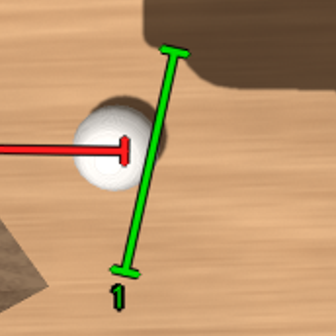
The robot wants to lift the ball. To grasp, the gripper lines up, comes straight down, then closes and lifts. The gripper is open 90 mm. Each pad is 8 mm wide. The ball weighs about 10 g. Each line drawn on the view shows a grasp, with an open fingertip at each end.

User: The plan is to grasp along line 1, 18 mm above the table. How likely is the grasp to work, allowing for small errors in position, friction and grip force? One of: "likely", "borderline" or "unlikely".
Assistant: unlikely
